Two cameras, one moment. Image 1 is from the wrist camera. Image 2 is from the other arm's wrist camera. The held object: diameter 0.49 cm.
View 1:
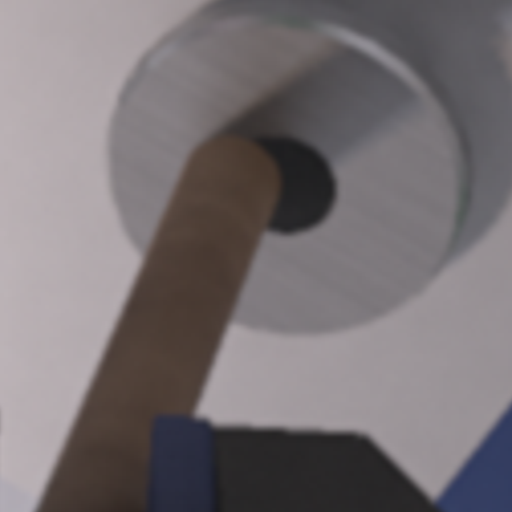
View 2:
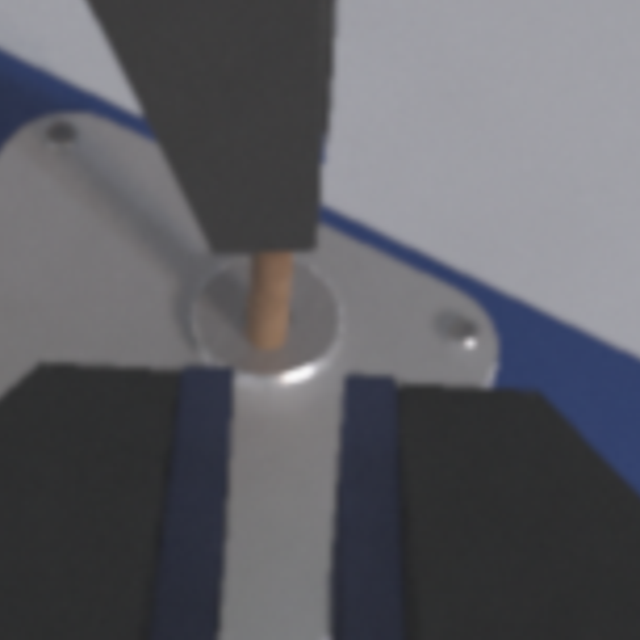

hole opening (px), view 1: (281, 185)
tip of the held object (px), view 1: (231, 179)
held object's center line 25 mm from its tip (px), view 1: (115, 466)
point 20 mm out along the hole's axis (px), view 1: (196, 409)
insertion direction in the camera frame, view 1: [0.26, -0.59, 0.77]
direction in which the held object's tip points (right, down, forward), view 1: [0.26, -0.59, 0.77]
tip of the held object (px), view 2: (266, 332)
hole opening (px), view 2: (267, 315)
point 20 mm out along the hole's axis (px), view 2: (274, 216)
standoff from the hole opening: 0.2 mm
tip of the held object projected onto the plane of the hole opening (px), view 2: (266, 333)
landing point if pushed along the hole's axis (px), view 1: (231, 178)
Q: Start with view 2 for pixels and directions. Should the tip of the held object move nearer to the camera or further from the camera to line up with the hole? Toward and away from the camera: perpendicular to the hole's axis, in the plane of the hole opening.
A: further
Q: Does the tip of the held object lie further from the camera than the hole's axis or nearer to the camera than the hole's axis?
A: nearer
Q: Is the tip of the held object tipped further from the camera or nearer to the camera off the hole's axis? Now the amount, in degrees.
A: 0 degrees
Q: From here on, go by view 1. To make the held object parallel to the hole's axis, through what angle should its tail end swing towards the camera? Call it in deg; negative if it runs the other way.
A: 0
